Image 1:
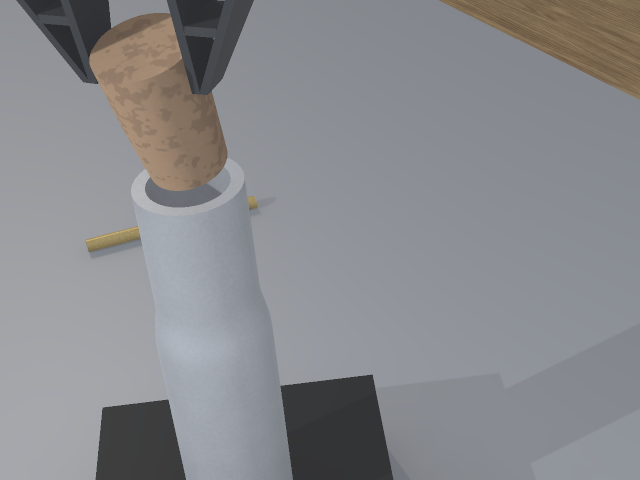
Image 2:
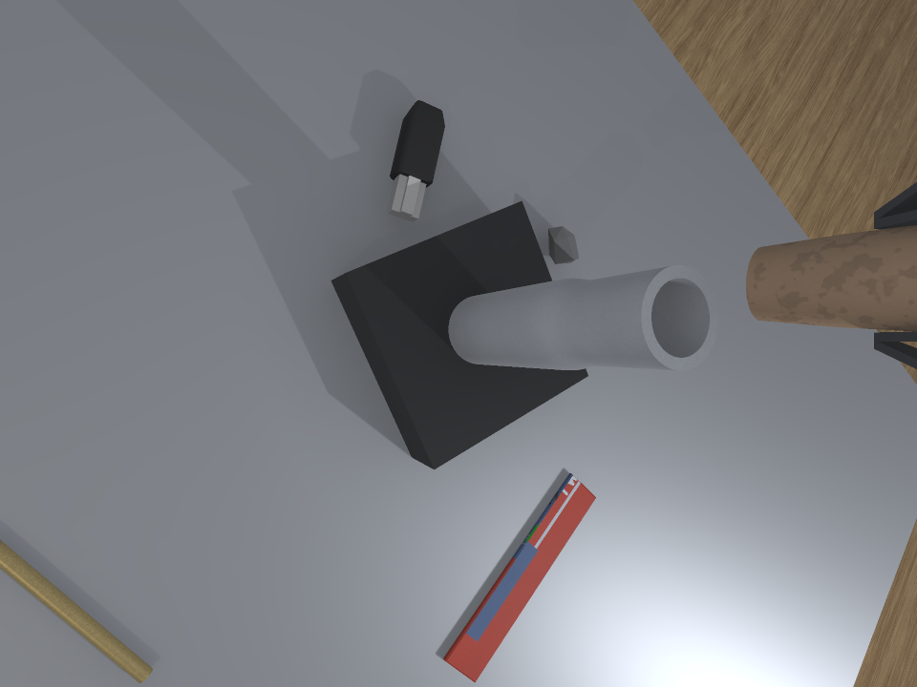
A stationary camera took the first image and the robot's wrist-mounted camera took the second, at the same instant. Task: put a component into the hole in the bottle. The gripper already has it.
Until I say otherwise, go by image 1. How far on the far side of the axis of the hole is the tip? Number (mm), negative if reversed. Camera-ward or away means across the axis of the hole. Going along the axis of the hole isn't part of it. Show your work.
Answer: Image 1: tip at (188, 161), hole at (187, 183)
Image 2: tip at (762, 283), hole at (681, 317)
Let g be the gap along the axis, d the offset away from image 1's camera, and s the offset to the right in image 1
s ≈ 0.8 mm
In image 1 it looks 4.1 mm out along the axis: 0.85 g + 0.53 d = 4.1
In image 2 it looks 16.2 mm out along the axis: 0.74 g - 0.6 d - 0.3 s = 16.2
Solving: g = 12.4 mm, d = -12.1 mm
Answer: -12.1

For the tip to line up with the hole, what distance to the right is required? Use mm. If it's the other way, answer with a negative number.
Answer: -0.8

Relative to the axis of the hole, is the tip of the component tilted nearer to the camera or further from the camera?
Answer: Further

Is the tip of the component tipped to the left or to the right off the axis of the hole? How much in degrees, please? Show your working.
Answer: Tip at (188, 161)
20 mm back along its center line: (155, 82)
If it were straight, that would be at (172, 68)
The difference has a component of 18.4 px to the left
At about 5.58 px/mm, that's 18.4 / 5.58 = 3.3 mm
Its rear end leans asin(3.3 / 20) = 9° that way, so its tip points to the right
Answer: 9° right

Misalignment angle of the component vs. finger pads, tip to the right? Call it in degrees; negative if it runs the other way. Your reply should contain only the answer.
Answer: +3
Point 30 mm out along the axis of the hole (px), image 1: (164, 52)
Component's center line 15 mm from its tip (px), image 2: (846, 281)
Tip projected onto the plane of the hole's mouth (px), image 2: (712, 289)
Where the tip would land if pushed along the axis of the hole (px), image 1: (197, 214)

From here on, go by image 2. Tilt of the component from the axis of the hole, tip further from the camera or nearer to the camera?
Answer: Nearer

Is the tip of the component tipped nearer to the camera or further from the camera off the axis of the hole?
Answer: Nearer
